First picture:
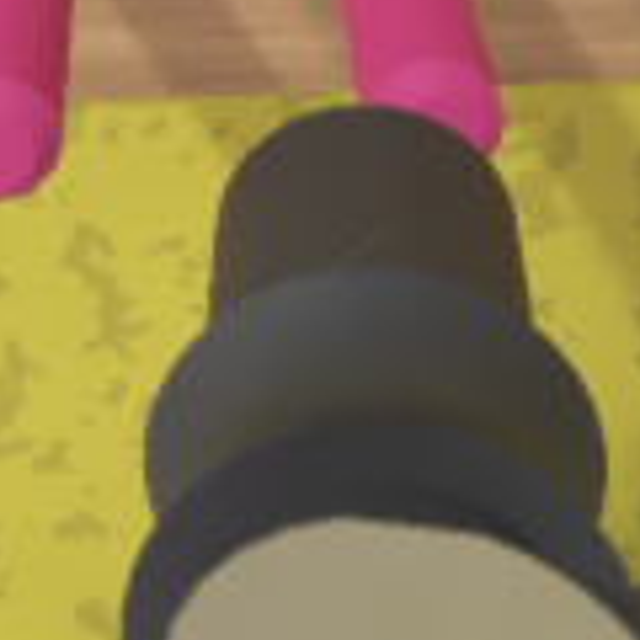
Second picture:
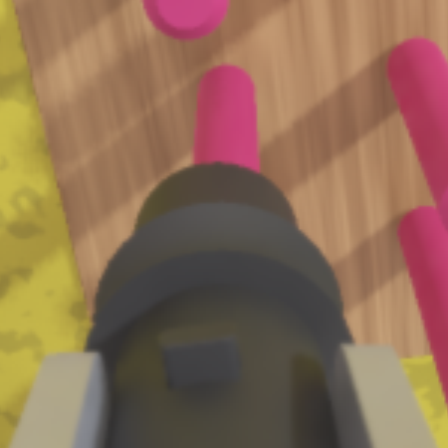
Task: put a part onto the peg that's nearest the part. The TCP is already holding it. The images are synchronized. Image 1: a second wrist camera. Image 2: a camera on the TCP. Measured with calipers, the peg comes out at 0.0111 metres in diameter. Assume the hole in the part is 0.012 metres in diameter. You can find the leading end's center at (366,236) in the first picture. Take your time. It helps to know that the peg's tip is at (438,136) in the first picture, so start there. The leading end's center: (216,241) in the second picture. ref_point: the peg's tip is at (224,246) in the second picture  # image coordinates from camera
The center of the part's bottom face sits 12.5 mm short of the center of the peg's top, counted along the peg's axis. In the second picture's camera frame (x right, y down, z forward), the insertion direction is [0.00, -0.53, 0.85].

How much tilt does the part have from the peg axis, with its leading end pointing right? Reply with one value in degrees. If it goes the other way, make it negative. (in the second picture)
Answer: -1
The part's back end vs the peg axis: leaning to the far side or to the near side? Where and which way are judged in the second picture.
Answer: near side
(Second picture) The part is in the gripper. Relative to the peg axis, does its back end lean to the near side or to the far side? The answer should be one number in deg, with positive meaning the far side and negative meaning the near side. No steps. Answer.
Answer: -5
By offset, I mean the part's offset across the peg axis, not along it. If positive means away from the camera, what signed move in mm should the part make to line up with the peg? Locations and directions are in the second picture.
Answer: +7 mm
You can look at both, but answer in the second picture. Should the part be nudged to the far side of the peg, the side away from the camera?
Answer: Yes
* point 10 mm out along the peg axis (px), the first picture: (456,212)
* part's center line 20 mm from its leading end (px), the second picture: (218,305)
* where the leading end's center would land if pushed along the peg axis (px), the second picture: (217,202)
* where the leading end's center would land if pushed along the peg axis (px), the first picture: (349,139)
